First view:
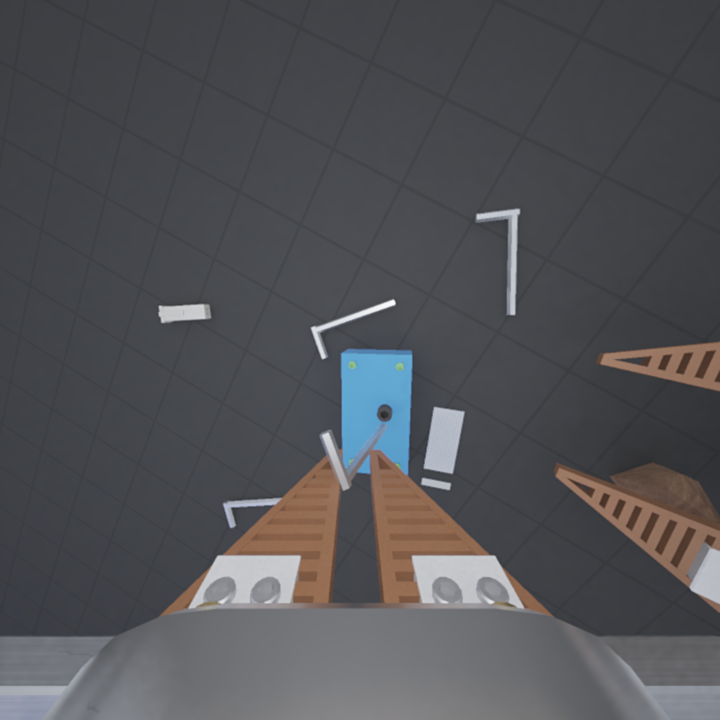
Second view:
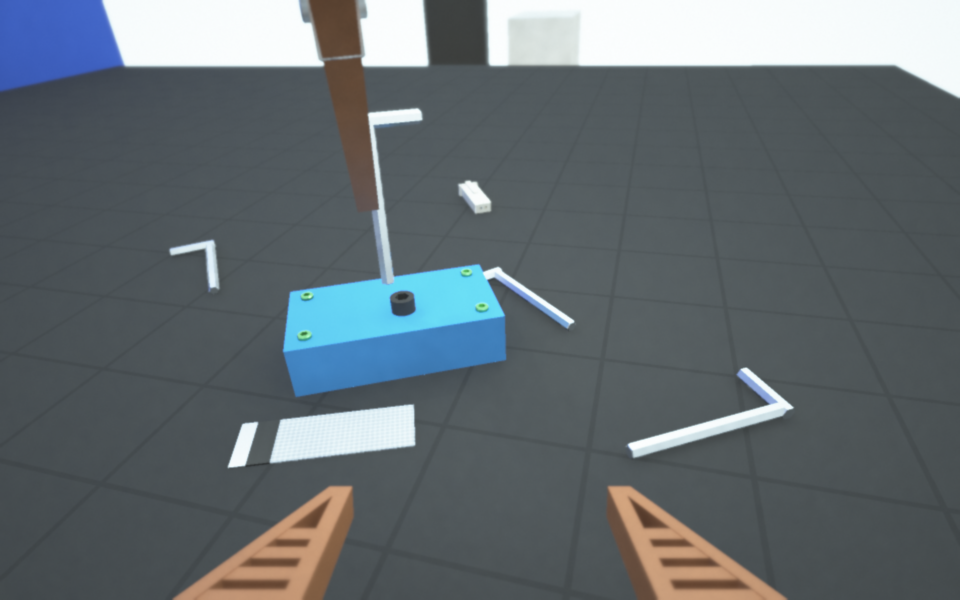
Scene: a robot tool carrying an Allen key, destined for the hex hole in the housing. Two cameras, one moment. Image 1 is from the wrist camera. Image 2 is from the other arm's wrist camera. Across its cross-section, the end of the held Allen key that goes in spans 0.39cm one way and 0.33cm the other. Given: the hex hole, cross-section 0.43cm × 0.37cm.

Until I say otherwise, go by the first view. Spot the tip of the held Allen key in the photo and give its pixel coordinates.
x=383, y=426
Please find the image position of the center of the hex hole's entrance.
x=384, y=414
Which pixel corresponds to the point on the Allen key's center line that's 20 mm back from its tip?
x=369, y=445
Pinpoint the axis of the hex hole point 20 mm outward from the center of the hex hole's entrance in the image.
x=380, y=433
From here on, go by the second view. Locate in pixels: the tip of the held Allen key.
x=388, y=283
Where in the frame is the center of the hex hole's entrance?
x=402, y=296
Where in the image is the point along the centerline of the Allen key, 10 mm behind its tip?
x=383, y=249
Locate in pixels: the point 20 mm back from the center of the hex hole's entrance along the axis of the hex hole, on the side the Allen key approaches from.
x=393, y=234
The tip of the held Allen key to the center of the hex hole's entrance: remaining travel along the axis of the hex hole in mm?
5.2 mm
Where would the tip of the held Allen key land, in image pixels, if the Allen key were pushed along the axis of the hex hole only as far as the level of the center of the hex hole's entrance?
x=390, y=298
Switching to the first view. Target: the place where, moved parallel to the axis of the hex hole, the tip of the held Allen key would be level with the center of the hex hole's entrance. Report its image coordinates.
x=384, y=421
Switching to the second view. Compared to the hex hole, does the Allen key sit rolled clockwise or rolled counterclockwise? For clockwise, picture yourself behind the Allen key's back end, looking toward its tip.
Counterclockwise
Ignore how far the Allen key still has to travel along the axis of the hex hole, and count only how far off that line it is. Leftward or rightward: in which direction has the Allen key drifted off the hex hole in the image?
Leftward
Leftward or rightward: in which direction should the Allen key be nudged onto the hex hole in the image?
Rightward
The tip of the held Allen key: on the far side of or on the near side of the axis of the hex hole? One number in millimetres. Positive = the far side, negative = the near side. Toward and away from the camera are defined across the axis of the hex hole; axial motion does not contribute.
-0.2
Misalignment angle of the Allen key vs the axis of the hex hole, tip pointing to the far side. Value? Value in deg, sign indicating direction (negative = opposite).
-11.4
